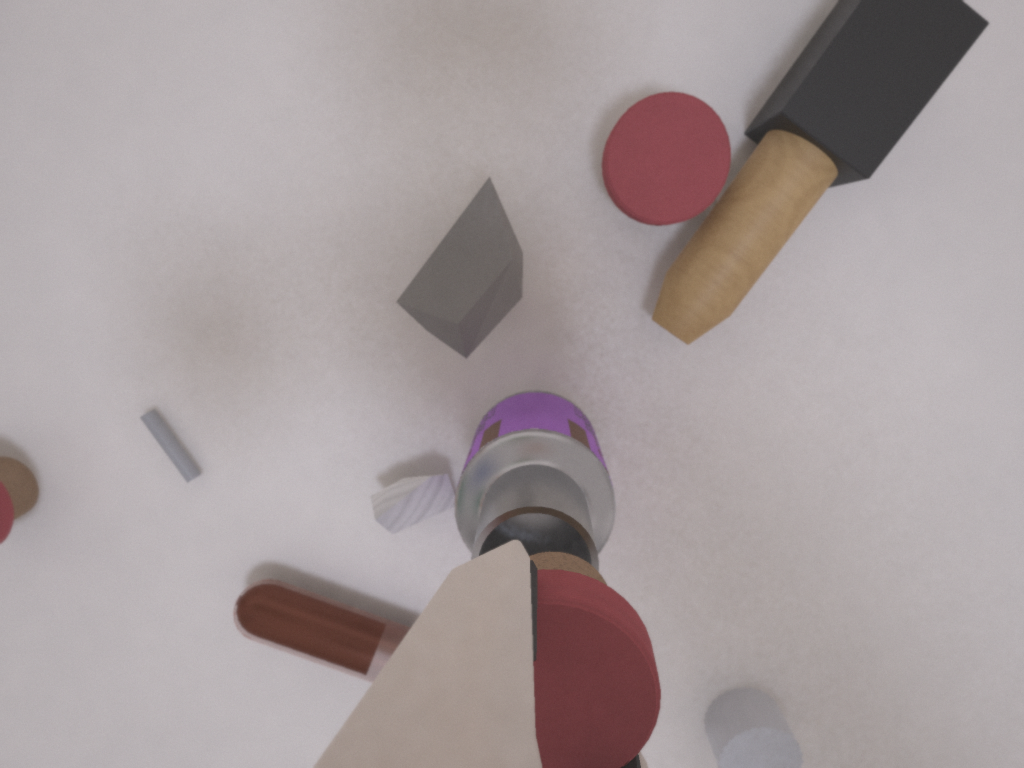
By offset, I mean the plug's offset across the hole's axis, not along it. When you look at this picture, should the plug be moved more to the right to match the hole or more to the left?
left
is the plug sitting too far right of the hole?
yes
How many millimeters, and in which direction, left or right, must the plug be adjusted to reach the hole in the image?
4.5 mm, left
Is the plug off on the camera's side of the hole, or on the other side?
the other side
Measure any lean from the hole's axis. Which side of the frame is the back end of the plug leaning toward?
Left
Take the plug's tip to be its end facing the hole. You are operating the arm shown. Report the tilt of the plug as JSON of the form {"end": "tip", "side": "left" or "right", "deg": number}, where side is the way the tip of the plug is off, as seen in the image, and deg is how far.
{"end": "tip", "side": "right", "deg": 3}
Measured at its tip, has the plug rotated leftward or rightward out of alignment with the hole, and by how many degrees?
Rightward, 3°
